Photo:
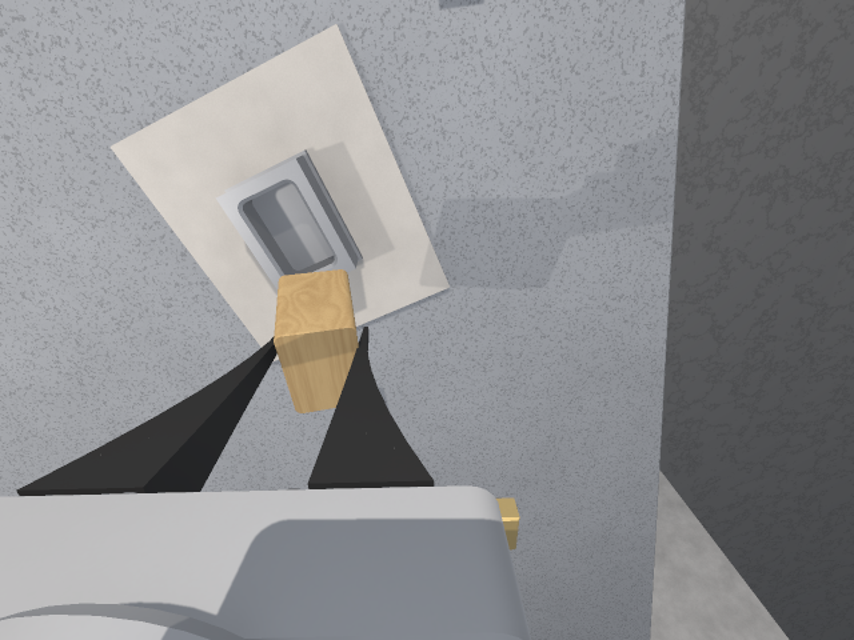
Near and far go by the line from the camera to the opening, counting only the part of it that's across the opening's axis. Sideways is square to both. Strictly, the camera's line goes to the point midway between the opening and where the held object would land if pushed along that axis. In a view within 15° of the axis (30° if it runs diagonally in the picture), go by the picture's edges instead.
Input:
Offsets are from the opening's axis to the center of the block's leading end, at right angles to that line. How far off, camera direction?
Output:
11 mm too far from the camera.

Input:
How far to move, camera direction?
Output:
11 mm toward the camera.

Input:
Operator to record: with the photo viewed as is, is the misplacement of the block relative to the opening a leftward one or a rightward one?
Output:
Rightward

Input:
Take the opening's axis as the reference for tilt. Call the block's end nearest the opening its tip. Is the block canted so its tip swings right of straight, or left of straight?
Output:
Left

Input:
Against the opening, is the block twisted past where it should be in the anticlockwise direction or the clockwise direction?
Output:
clockwise

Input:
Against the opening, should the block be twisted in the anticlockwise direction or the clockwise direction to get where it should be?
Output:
anticlockwise

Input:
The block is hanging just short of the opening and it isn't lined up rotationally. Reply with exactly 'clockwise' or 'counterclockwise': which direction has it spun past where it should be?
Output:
clockwise

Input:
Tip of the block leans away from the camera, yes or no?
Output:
No
